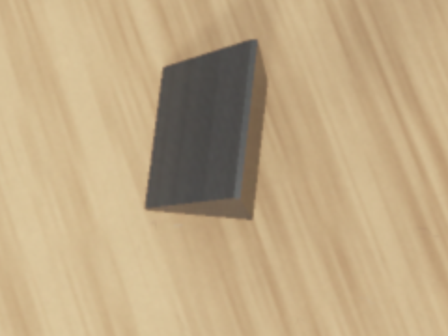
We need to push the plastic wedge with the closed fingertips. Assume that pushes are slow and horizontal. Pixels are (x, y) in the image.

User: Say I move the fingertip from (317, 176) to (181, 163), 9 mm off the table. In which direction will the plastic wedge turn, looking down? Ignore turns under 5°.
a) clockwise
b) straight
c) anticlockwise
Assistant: a
